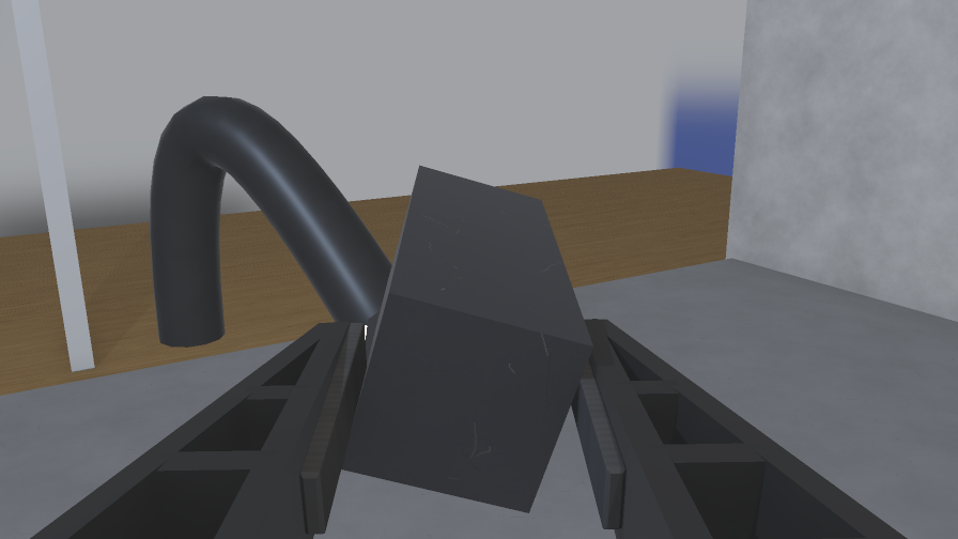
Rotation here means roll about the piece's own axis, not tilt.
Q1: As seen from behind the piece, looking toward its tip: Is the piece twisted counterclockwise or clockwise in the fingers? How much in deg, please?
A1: Clockwise, 16.8°
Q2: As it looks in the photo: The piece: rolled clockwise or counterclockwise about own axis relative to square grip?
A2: Clockwise
